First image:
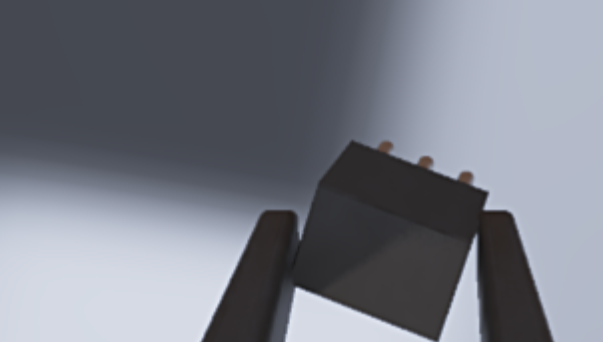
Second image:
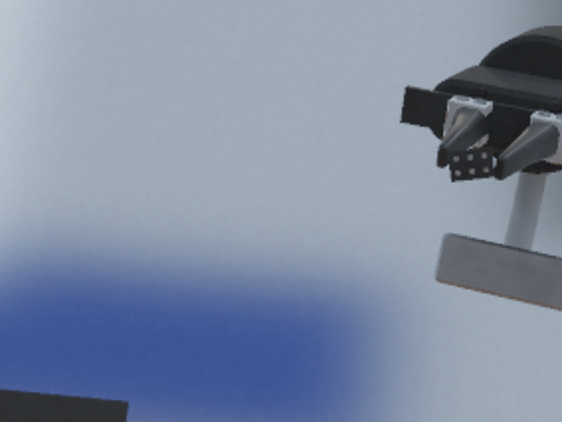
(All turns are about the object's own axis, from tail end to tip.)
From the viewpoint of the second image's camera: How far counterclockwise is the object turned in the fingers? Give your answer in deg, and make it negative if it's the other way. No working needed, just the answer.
18

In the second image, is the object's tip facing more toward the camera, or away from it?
toward

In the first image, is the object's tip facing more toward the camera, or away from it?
away
